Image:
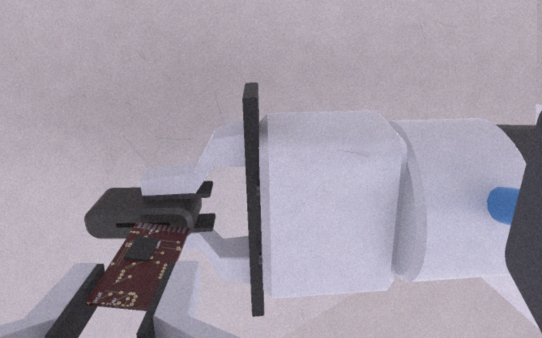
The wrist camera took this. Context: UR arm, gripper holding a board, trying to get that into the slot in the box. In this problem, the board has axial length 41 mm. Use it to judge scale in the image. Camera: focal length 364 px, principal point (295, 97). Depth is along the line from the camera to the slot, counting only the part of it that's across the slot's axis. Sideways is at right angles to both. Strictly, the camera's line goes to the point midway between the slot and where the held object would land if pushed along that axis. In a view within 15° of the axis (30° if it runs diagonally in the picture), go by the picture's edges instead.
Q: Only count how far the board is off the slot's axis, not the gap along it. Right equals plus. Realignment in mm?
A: -7.7 mm
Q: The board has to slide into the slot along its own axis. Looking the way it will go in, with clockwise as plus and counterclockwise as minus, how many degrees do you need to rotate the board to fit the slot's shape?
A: -9°
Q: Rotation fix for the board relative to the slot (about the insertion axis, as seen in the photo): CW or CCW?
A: CCW
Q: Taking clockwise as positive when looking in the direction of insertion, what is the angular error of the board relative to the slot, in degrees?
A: 9°
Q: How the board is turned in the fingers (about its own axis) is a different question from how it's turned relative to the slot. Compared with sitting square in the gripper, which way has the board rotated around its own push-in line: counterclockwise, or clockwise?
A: It has rotated clockwise, by 9 degrees.
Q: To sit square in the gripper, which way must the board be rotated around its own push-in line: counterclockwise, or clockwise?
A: It must be rotated counterclockwise, by 9 degrees.
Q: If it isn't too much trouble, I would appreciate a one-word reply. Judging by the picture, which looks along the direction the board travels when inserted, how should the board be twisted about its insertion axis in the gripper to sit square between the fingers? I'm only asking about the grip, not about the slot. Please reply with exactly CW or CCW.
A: CCW
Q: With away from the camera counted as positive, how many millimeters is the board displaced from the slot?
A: -4.9 mm
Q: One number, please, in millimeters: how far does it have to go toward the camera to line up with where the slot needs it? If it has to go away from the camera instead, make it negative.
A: -4.9 mm
